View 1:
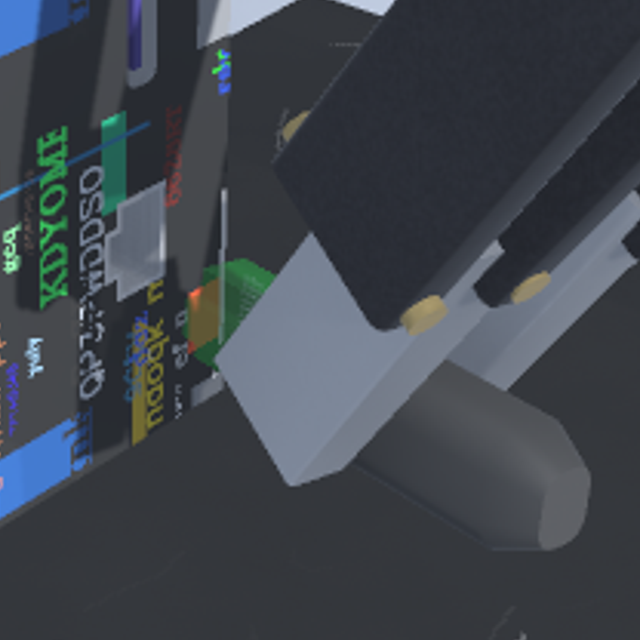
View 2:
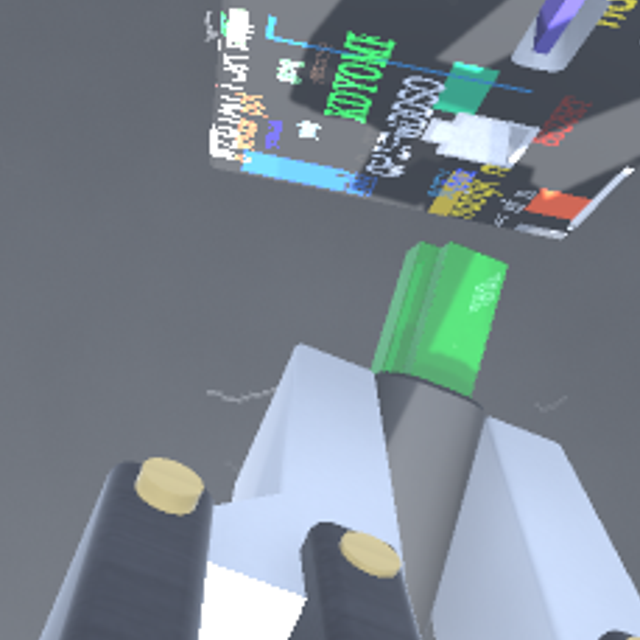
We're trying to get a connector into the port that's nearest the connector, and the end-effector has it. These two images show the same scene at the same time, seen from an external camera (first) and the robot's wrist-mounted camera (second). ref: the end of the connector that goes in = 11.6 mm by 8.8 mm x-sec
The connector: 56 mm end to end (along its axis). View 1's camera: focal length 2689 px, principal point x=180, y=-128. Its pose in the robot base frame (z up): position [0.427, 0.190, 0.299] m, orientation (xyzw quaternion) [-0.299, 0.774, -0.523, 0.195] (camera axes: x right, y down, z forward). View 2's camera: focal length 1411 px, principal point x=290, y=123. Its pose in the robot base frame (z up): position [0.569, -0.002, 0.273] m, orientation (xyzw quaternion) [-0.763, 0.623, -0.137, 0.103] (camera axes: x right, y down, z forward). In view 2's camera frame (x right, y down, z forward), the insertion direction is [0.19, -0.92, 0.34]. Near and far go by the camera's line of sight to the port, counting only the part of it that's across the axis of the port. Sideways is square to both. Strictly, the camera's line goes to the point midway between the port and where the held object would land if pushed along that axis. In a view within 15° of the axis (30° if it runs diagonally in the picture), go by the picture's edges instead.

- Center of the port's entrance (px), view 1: x=140, y=240
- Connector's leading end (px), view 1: x=217, y=306
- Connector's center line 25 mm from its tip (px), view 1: x=360, y=389
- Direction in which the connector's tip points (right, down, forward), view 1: [-0.65, -0.27, 0.71]
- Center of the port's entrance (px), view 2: x=485, y=141
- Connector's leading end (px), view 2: x=461, y=263
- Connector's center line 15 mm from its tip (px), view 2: x=422, y=395
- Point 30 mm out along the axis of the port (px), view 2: x=444, y=418
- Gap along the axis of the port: 13 mm
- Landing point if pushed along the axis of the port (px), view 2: x=477, y=153
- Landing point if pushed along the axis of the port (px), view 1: x=140, y=269

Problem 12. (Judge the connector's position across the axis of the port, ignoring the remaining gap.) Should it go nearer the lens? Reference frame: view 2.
Yes

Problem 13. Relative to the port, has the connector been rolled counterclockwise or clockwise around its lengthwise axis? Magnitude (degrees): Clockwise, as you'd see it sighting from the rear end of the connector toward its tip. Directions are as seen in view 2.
7.9 degrees clockwise

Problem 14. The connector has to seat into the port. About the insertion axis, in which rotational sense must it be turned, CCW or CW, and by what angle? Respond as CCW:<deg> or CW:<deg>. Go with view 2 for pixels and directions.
CCW:7.9

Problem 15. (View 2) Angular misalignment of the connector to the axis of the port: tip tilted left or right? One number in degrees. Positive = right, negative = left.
7.5

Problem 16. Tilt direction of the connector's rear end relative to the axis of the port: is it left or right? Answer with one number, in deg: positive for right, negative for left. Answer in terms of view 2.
-7.5

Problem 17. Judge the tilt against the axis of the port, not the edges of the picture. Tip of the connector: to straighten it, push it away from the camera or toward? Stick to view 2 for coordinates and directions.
Toward

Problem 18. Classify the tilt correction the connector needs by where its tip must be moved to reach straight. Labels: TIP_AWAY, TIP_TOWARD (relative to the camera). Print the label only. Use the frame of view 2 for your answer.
TIP_TOWARD

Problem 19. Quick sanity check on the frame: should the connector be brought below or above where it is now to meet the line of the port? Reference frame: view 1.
Above

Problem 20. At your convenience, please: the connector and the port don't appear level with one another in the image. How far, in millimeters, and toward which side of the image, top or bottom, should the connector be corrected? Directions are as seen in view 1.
Toward the top, 3 mm
